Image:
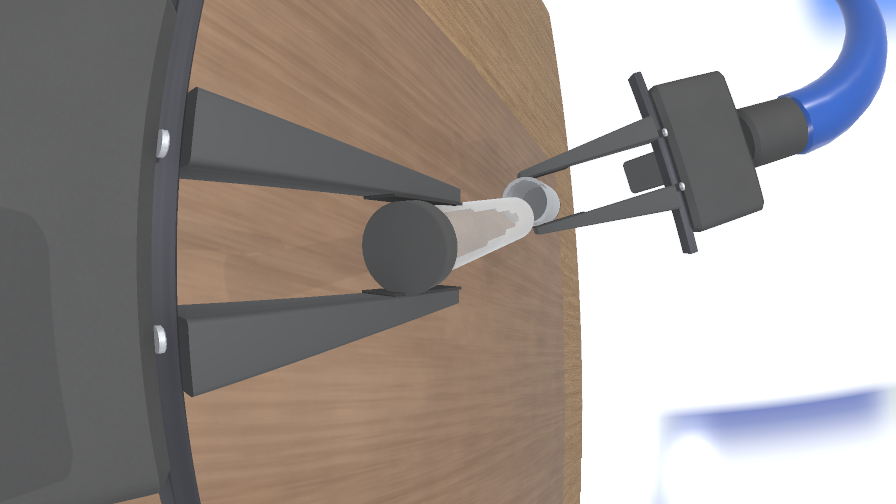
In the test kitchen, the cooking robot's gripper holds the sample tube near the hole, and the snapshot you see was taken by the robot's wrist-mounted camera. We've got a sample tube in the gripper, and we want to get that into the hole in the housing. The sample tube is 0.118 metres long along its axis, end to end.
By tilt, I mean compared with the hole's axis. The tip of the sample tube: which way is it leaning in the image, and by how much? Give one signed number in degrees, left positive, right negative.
-3.4°

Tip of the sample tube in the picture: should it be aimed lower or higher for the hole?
lower

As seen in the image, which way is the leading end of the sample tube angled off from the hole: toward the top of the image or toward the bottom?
top

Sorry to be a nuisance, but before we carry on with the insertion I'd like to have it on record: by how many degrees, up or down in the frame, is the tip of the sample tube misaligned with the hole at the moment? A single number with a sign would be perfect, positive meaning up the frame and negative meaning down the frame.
+4.1°

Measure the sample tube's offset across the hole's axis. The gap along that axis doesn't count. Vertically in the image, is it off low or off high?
Low

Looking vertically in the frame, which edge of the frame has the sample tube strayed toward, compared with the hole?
The bottom edge

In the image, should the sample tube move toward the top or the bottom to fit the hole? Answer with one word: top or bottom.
top

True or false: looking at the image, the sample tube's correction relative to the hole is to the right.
True
